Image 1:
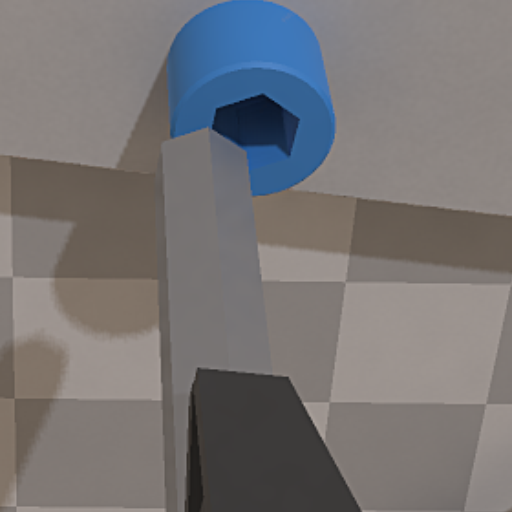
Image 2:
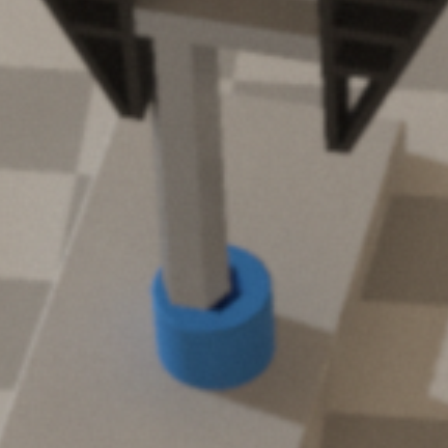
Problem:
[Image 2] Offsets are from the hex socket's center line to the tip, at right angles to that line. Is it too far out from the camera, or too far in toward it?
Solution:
Too far in toward the camera, 5 mm.
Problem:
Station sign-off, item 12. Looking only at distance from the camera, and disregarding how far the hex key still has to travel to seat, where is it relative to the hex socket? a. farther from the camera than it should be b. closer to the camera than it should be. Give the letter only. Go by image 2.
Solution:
b
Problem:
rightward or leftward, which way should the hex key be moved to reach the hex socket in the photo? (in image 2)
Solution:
rightward
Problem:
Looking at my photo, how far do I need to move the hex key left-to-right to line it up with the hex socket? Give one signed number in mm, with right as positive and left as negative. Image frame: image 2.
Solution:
+2 mm
